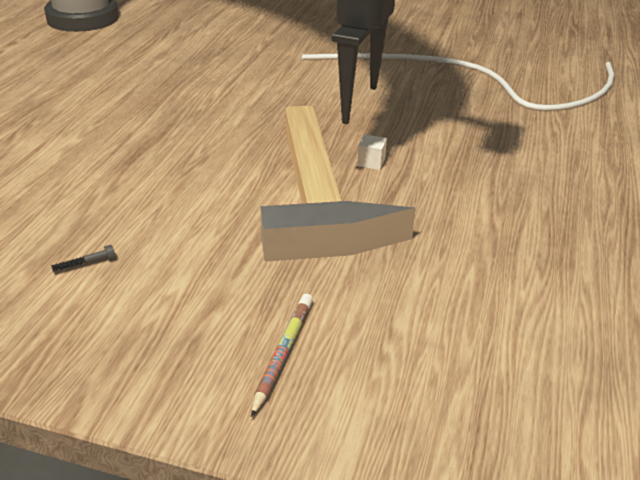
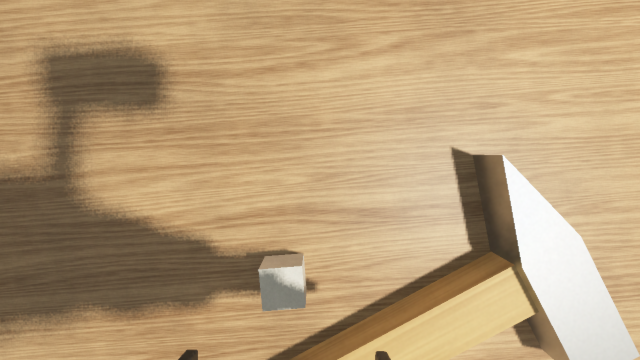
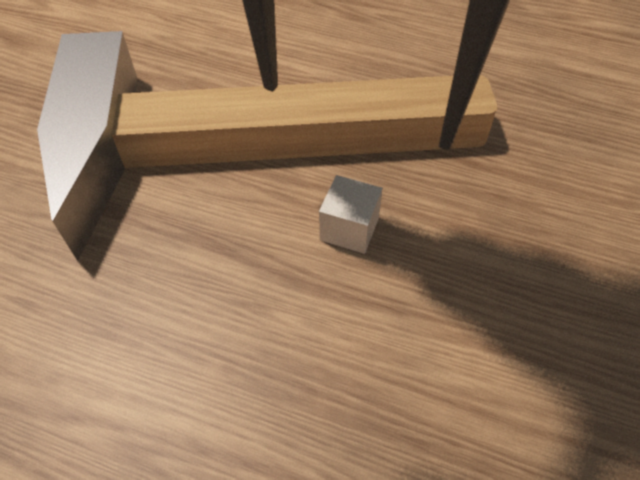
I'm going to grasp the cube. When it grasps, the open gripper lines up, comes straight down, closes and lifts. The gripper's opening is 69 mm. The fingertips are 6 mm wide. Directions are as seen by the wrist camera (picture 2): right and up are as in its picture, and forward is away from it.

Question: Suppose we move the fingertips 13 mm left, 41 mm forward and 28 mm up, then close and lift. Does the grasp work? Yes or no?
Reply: No

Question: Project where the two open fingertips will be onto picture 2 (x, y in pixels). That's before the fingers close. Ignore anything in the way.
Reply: (200, 258) and (336, 260)

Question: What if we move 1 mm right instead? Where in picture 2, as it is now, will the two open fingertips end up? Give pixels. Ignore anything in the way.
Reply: (201, 354) and (377, 356)

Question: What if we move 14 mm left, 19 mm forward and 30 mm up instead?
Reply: (182, 265) and (337, 267)

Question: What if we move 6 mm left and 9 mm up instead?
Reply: (183, 332) and (360, 333)

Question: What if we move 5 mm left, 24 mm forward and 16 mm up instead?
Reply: (205, 294) and (356, 296)
